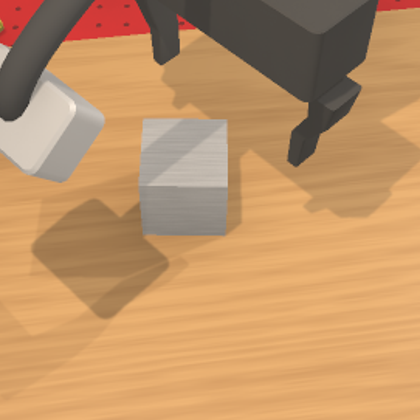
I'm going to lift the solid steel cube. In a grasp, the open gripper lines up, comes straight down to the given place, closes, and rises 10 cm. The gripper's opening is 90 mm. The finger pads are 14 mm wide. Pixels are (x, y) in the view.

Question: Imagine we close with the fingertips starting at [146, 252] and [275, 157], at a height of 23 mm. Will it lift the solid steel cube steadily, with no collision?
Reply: No
